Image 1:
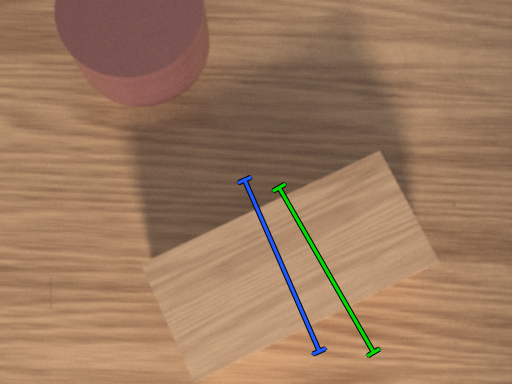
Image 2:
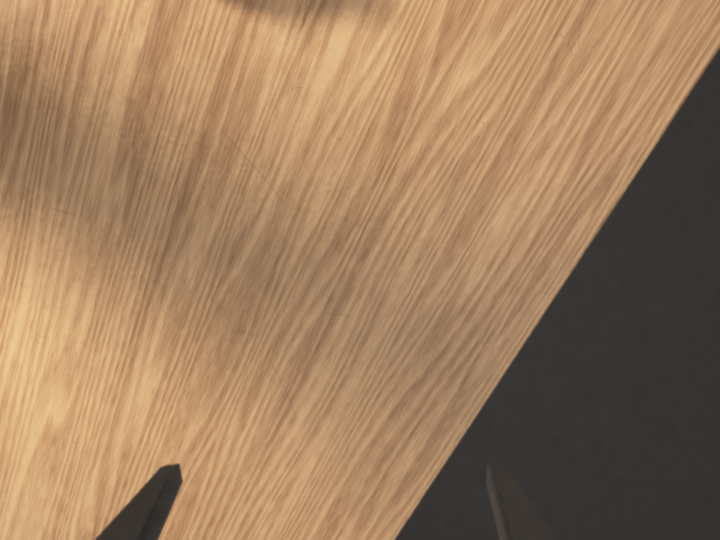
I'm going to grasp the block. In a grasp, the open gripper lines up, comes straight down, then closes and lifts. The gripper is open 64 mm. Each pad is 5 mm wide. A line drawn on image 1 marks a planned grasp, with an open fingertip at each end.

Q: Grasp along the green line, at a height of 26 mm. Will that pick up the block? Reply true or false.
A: true
